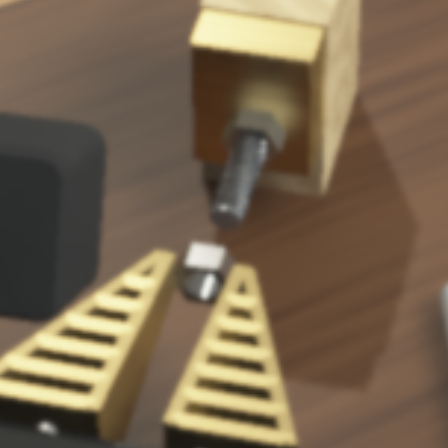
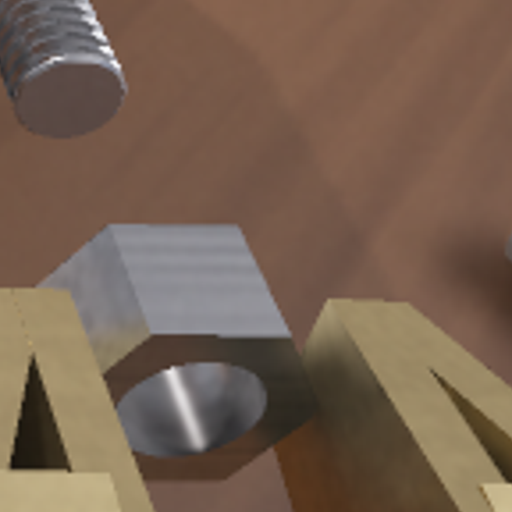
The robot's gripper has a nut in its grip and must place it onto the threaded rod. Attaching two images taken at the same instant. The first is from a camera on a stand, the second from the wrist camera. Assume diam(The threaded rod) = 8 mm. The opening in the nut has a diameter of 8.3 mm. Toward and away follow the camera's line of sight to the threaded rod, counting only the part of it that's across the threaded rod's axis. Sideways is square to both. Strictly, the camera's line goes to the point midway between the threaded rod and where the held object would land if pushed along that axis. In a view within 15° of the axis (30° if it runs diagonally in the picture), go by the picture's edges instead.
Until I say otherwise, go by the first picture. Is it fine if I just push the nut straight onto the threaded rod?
Yes. It's lined up and straight, so push it straight on.
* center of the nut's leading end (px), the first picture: [209, 263]
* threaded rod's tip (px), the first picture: [225, 219]
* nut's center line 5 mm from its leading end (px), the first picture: [204, 279]
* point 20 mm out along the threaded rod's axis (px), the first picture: [203, 281]
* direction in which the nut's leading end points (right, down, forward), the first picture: [0.09, -0.61, 0.78]
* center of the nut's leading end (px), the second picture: [144, 295]
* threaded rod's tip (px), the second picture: [70, 100]
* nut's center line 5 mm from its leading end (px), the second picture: [176, 378]
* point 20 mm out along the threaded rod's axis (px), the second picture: [182, 388]
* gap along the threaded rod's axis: 14.4 mm
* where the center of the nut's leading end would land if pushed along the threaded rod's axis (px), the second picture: [69, 101]
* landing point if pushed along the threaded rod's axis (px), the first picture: [224, 219]
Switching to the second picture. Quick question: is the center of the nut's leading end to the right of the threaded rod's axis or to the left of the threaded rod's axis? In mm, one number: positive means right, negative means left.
-0.1
